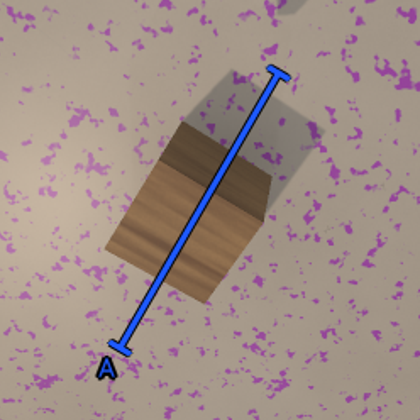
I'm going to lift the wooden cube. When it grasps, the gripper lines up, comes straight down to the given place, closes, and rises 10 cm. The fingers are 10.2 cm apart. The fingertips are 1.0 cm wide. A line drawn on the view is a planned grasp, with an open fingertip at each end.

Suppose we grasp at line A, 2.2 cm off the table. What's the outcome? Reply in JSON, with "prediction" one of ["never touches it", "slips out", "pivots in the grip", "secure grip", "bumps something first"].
{"prediction": "secure grip"}
